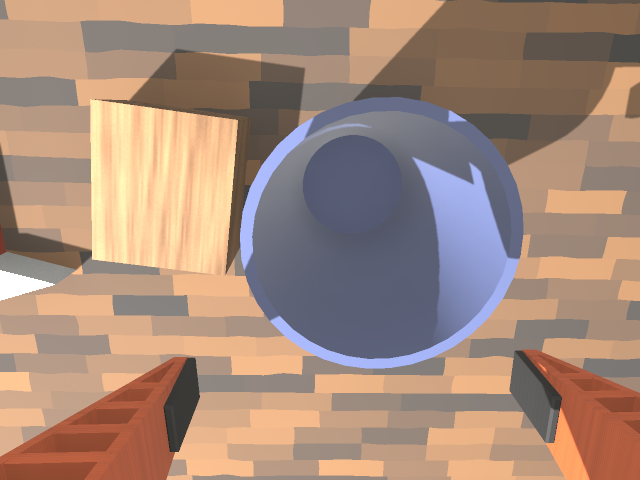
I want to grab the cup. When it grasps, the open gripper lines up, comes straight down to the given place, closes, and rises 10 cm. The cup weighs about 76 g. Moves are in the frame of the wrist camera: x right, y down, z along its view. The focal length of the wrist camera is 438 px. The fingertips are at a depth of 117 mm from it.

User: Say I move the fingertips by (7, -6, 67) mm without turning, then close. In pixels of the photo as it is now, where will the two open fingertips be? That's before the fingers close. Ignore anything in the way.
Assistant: (259, 312) and (458, 308)

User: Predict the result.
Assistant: A finger catches its edge, and pushes it aside.

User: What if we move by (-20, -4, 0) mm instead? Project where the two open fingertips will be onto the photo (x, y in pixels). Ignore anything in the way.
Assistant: (121, 362) and (435, 355)

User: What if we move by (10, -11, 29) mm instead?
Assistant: (252, 316) and (502, 310)

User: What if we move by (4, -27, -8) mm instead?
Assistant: (205, 280) and (541, 273)

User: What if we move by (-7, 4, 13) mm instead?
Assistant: (187, 375) and (468, 369)

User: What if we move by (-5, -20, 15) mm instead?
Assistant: (196, 296) and (474, 290)

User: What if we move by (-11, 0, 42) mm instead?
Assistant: (199, 341) and (430, 336)

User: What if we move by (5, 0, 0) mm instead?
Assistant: (215, 377) and (527, 370)
